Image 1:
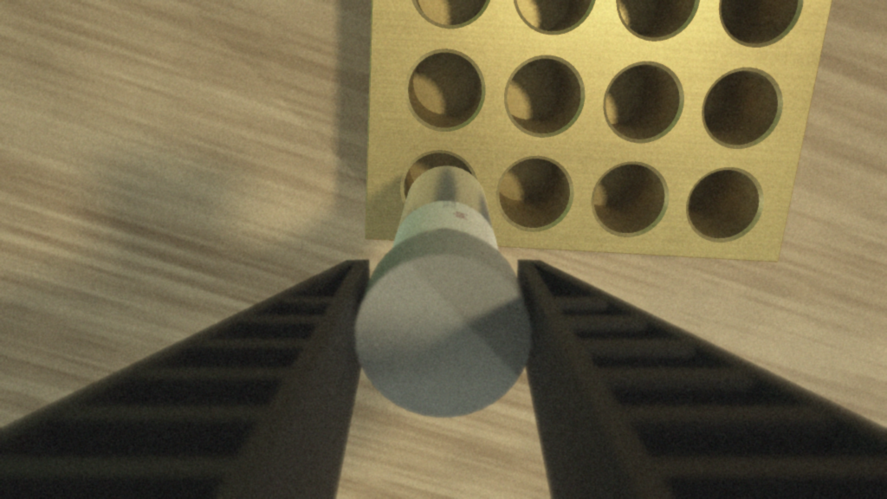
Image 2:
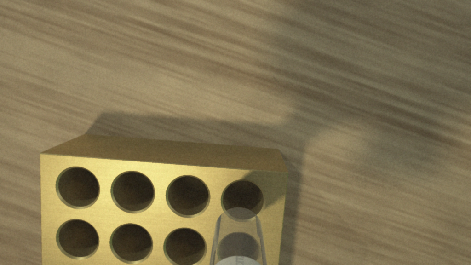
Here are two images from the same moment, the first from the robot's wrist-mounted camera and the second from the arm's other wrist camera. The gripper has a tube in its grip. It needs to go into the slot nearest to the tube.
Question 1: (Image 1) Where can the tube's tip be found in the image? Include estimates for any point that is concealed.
[446, 205]

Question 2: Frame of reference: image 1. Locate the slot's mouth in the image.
[439, 188]

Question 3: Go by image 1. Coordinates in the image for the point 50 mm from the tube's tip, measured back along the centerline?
[444, 263]

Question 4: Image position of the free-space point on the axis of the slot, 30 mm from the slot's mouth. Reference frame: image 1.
[438, 213]

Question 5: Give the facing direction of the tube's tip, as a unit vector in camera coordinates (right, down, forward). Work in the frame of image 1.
[0.01, -0.28, 0.96]

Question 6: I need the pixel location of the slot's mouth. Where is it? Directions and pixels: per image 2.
[243, 201]

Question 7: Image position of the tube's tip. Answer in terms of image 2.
[238, 228]

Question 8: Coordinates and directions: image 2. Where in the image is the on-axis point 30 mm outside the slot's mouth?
[243, 225]

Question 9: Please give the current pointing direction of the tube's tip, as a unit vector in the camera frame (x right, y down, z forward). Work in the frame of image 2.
[0.01, -0.18, 0.98]

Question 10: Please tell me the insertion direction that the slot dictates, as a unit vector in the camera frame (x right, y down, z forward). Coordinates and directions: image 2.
[0.02, -0.17, 0.98]

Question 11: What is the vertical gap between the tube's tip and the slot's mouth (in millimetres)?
29.0 mm

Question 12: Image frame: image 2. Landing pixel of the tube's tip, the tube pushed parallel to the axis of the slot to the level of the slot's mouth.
[239, 204]

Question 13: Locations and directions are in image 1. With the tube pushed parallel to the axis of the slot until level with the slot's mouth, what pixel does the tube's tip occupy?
[445, 182]

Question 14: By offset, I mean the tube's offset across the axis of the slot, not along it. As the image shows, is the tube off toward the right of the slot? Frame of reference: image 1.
Yes

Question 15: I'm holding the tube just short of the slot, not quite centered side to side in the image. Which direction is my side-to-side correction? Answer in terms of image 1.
Leftward.

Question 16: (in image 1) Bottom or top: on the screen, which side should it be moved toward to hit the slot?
bottom

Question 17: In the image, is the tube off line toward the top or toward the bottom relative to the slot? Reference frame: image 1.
Toward the top

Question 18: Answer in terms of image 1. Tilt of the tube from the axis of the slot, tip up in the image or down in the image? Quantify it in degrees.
down, 0.7°

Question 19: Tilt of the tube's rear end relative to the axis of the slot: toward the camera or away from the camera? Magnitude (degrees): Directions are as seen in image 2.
away, 0.7°
